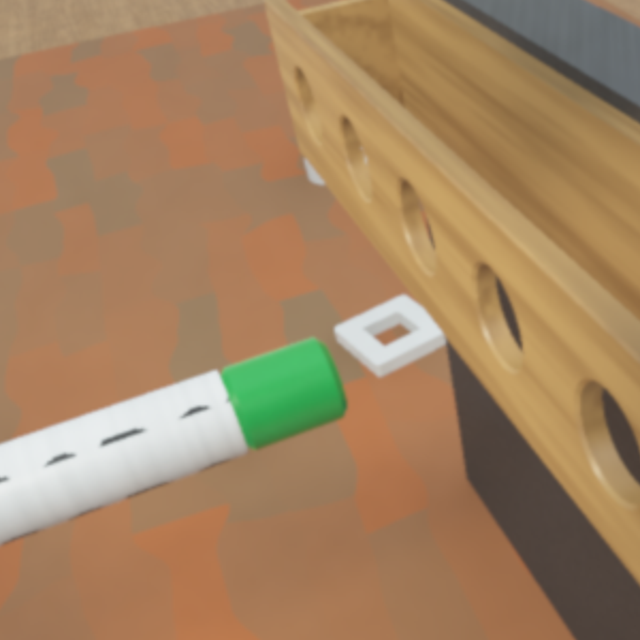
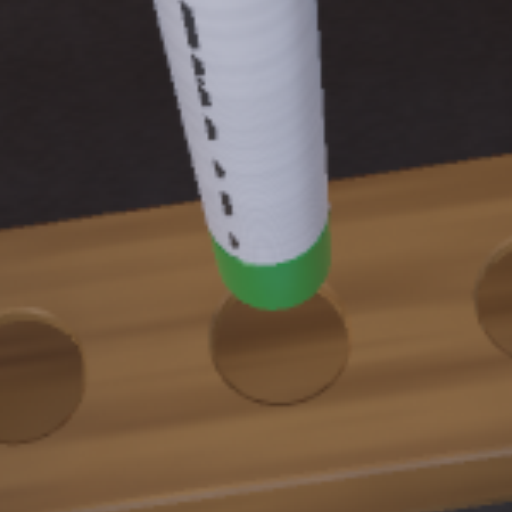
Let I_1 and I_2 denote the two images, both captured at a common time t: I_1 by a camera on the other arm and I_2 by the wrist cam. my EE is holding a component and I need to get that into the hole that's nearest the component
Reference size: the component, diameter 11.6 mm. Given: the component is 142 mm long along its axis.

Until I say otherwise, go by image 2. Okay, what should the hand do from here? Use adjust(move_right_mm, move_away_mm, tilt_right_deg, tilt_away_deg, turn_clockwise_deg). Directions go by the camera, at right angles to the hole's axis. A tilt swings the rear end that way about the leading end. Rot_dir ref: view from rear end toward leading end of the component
adjust(-0.6, -0.5, 0, 0, 0)
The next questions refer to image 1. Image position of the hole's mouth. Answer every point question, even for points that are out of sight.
[496, 318]
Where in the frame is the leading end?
[334, 375]
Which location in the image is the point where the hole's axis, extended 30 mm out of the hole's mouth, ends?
[293, 389]
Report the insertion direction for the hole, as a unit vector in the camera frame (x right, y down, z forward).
[0.90, -0.35, 0.27]
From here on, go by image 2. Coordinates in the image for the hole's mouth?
[280, 336]
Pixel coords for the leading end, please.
[274, 259]
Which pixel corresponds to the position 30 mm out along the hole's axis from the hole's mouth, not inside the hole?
[266, 244]
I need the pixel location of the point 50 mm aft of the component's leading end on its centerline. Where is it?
[239, 26]
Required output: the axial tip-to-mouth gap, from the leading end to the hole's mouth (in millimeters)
24.2 mm
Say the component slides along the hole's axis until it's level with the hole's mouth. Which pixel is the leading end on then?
[284, 331]
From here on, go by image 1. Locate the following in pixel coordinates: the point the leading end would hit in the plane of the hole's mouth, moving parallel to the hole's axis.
[495, 319]
